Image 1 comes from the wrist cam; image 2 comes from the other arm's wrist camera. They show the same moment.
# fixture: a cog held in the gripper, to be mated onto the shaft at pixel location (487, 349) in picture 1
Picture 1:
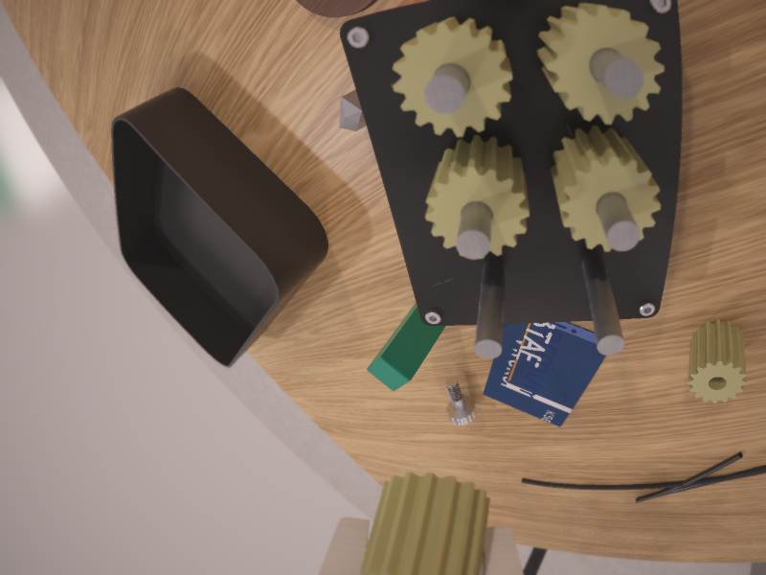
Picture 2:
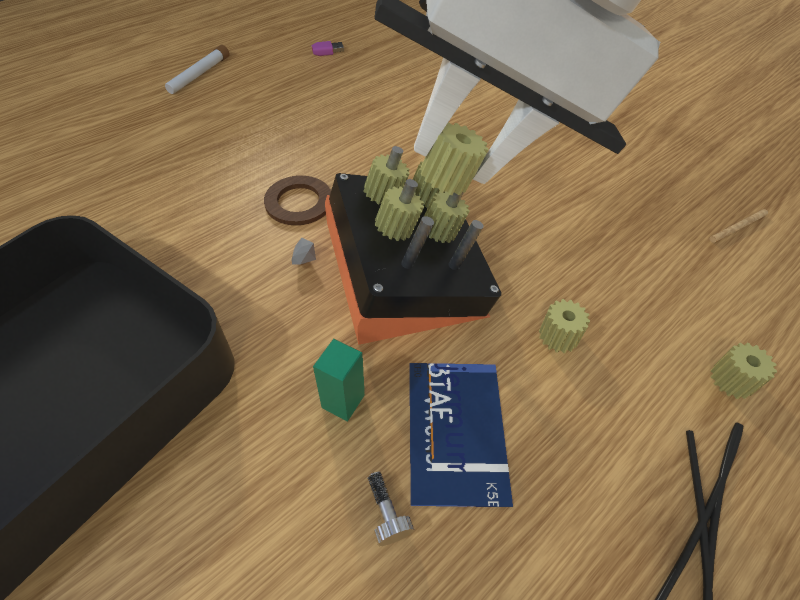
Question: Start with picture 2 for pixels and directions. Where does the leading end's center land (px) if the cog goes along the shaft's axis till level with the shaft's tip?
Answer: [418, 233]
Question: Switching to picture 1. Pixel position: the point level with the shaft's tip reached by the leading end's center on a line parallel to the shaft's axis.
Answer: [458, 374]
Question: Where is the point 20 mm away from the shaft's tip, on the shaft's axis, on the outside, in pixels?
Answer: [481, 410]
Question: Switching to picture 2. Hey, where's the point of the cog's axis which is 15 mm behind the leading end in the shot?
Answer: [456, 153]
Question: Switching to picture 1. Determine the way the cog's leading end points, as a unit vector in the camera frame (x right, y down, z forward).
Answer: [0.23, -0.64, 0.73]
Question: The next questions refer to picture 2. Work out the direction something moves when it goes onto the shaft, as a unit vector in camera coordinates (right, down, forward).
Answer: [-0.32, 0.63, 0.71]
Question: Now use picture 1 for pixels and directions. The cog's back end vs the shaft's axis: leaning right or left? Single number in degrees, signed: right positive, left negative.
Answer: 0.7
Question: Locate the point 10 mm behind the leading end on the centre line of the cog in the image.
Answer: [428, 533]
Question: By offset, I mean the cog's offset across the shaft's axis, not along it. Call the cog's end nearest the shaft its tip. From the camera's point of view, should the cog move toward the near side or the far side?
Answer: Toward the near side.
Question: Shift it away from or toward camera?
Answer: Toward
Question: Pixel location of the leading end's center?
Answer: [436, 494]
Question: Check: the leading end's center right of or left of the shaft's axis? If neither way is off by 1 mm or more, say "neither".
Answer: Left
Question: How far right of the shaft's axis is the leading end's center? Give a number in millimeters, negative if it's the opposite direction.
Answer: -7.4
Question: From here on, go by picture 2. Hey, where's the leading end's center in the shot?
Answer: [444, 178]
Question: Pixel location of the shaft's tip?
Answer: [427, 220]
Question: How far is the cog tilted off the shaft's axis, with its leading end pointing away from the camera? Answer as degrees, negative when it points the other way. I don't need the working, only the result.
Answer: 0.3
